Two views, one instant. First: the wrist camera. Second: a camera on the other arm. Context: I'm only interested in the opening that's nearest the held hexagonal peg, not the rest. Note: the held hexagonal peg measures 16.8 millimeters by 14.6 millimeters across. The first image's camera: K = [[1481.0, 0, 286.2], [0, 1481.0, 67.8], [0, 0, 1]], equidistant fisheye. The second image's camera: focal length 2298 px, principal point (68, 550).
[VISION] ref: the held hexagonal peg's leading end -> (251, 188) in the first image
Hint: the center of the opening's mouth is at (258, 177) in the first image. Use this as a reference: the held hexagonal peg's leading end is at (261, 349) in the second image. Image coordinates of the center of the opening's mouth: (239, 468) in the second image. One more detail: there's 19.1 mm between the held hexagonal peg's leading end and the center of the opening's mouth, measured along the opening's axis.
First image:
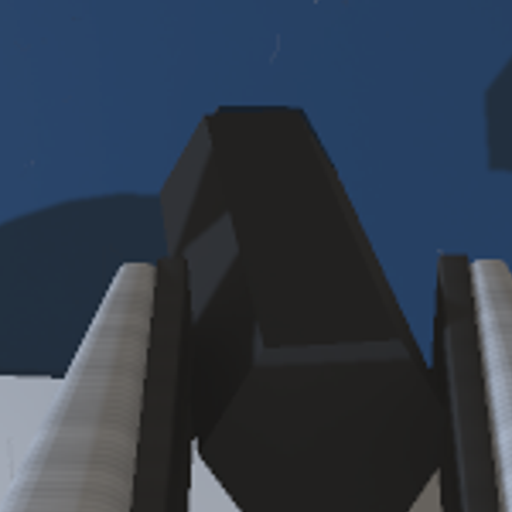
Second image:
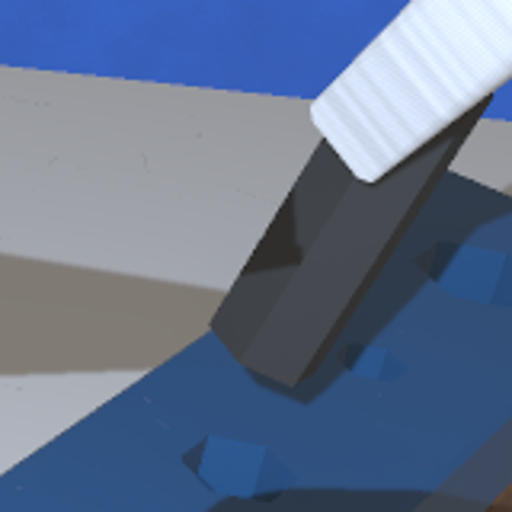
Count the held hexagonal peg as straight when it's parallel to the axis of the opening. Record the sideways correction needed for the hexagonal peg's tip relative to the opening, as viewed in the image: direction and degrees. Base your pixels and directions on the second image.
Right, 15°
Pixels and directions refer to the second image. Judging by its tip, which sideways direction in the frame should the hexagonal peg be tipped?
Right
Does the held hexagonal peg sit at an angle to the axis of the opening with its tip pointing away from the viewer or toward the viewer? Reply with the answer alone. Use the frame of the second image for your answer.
toward
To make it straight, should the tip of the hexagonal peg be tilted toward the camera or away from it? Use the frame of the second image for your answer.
The tip should be tilted 4° away from the camera.
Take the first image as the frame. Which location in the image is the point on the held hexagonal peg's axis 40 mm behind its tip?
(317, 401)
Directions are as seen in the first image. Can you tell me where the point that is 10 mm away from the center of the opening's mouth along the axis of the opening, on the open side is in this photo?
(255, 190)
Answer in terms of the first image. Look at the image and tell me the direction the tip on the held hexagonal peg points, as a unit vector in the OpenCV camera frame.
[-0.13, -0.28, 0.95]
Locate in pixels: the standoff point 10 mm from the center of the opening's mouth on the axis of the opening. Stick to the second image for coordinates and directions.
(255, 409)
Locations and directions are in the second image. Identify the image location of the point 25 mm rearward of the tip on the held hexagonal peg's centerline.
(355, 200)
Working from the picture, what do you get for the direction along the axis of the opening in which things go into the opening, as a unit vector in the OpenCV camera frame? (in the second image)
[-0.19, 0.81, 0.56]
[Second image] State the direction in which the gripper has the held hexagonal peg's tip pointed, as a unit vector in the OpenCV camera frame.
[-0.45, 0.74, 0.50]
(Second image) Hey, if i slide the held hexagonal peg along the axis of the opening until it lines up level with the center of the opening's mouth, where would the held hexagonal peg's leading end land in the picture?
(229, 464)
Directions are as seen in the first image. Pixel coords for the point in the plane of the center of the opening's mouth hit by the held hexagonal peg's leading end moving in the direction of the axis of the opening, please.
(258, 163)
